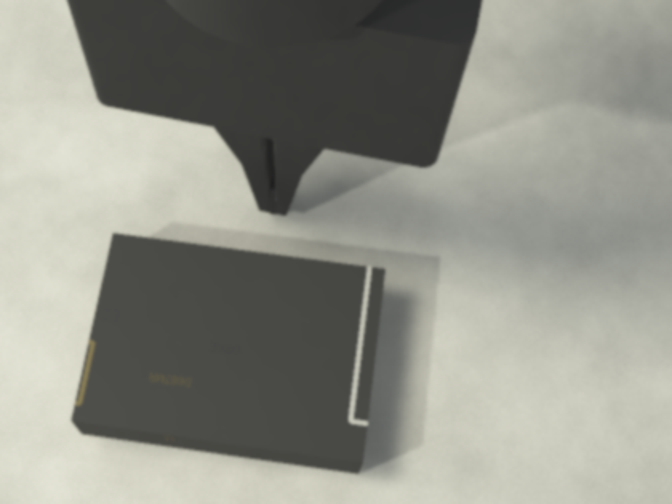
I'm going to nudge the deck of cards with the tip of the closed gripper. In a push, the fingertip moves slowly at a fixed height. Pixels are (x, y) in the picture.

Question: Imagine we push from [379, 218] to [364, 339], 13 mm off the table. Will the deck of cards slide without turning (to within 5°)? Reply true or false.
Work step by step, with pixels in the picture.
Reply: In the picture, it goes mostly down.
The center of mass is at [233, 351].
The push's line passes right of the center of mass.
Pushing down, right of the center of mass, turns it clockwise.
Answer: false
